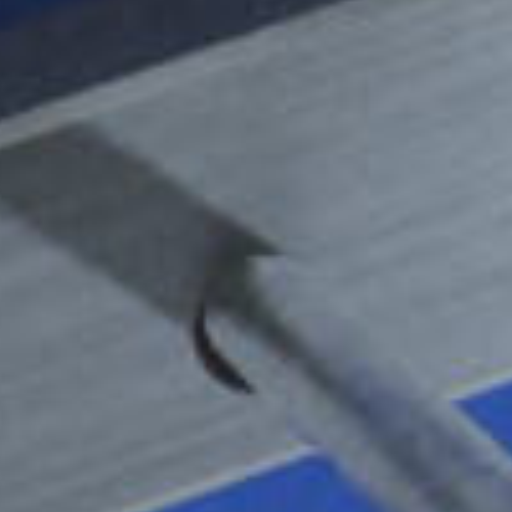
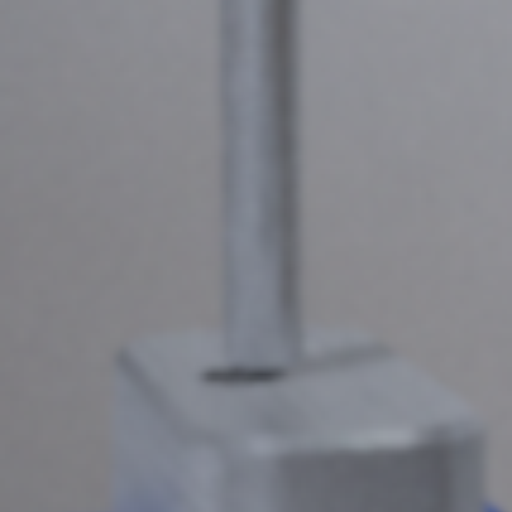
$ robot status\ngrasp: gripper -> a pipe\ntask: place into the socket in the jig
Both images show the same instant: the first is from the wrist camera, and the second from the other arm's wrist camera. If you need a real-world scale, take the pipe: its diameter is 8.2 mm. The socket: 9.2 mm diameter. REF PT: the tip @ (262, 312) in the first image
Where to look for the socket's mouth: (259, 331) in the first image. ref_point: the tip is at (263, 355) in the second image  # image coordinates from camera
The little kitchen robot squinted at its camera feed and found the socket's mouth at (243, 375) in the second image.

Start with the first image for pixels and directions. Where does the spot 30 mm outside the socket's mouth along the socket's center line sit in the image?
(318, 481)
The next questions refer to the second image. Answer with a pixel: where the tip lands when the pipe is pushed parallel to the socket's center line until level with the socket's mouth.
(263, 375)
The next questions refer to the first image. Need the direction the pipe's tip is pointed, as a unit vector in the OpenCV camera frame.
[-0.42, -0.33, 0.85]
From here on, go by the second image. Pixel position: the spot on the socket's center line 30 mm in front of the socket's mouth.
(247, 90)
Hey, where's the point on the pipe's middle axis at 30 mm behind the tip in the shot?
(261, 79)
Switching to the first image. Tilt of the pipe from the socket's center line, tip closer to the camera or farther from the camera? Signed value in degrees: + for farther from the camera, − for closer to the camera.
-3
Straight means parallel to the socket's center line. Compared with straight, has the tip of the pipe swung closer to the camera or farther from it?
closer
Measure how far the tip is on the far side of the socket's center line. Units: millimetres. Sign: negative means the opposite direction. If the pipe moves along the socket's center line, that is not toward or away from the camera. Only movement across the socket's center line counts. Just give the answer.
-1.9
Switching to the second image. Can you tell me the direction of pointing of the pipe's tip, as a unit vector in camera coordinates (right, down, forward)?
[-0.04, 0.98, 0.21]
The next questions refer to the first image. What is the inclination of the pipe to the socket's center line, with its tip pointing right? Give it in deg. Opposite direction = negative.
-10
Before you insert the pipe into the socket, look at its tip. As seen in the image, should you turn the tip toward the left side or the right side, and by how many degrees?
The right side, 10 degrees
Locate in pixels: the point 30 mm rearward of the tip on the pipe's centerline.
(408, 452)
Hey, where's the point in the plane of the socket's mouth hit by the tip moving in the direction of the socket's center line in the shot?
(258, 302)
